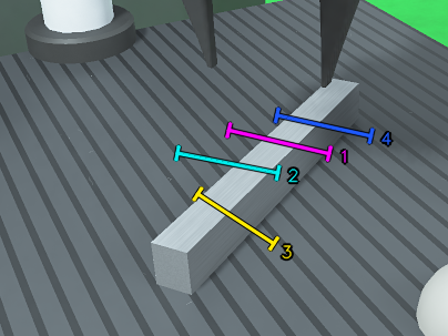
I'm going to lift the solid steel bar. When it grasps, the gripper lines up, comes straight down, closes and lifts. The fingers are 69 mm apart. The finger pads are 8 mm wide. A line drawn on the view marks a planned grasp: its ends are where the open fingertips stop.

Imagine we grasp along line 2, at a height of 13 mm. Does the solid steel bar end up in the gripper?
No.
